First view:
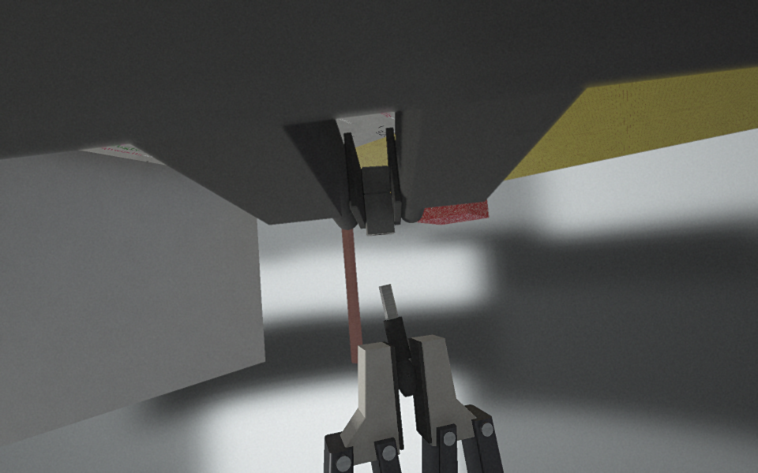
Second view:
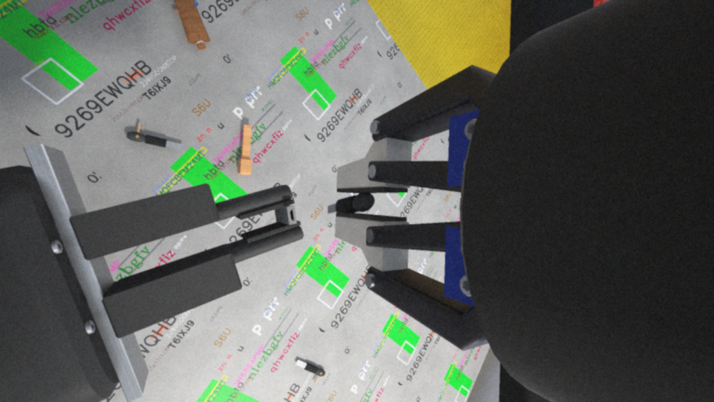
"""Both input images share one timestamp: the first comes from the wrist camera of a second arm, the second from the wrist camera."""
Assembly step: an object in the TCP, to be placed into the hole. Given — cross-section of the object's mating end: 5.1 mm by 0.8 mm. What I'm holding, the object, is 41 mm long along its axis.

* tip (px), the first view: (384, 285)
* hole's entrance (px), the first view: (380, 234)
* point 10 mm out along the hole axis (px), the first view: (383, 263)
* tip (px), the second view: (328, 209)
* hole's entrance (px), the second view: (291, 215)
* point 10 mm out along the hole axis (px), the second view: (298, 216)
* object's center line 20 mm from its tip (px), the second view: (346, 205)
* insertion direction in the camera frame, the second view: [-0.52, -0.01, 0.86]
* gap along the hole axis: 18 mm
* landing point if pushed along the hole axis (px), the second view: (314, 208)
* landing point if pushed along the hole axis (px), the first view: (380, 238)
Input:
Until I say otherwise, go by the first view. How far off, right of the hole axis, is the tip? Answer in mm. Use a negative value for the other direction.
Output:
0
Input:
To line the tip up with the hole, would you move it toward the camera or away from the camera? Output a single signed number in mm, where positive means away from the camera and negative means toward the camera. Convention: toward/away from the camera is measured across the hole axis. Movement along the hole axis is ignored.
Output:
-13
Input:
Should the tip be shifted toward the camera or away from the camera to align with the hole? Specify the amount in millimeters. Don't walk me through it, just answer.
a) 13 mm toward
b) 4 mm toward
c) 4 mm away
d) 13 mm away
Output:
a
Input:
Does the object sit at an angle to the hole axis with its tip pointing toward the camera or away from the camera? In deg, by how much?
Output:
1° toward
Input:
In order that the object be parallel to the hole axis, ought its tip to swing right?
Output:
yes
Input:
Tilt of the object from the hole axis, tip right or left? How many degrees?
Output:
7° left
